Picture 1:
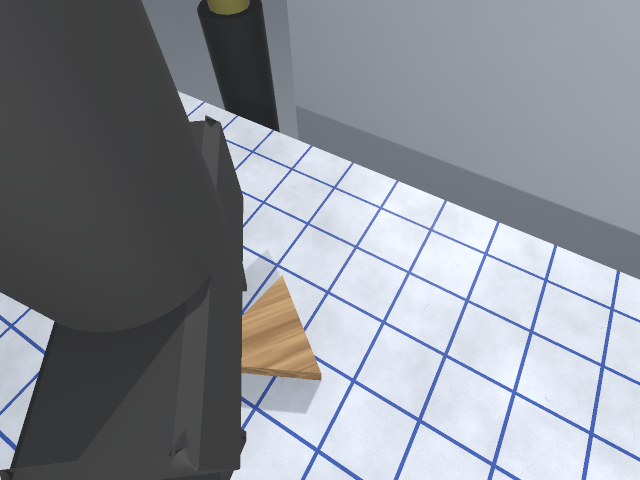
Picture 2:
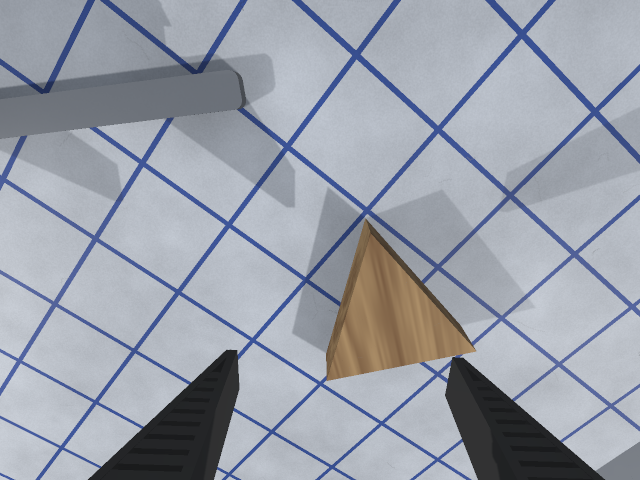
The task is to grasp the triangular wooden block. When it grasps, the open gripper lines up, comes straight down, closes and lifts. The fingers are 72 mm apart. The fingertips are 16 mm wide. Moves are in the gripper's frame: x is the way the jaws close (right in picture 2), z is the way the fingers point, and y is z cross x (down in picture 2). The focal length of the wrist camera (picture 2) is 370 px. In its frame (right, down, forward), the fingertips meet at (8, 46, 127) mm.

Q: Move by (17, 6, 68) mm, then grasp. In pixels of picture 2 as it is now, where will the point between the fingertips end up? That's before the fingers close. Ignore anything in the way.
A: (369, 294)

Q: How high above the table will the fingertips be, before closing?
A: 3 mm

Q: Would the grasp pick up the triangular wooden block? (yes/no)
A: no

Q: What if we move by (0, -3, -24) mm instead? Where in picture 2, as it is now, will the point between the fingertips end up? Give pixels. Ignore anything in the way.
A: (348, 423)

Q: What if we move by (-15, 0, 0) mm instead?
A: (298, 371)
